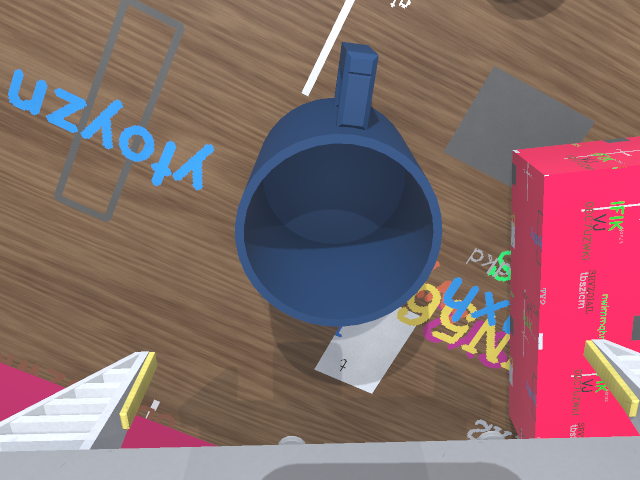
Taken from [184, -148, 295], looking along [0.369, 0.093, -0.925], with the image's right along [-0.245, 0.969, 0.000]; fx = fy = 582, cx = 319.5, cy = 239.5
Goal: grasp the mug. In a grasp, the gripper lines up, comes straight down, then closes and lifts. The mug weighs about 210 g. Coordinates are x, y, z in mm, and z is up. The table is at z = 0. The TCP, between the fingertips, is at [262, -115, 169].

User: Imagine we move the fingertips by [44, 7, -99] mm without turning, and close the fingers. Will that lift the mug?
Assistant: No
